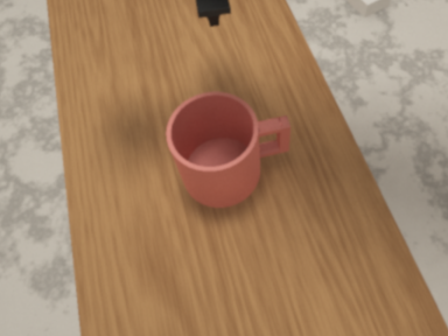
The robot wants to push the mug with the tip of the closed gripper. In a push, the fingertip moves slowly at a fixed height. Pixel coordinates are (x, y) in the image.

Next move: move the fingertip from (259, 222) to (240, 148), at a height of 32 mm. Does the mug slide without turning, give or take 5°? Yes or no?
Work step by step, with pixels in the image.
In the image, it goes mostly up.
The center of mass is at (224, 153).
The push's line passes right of the center of mass.
Pushing up, right of the center of mass, turns it counterclockwise.
Answer: No
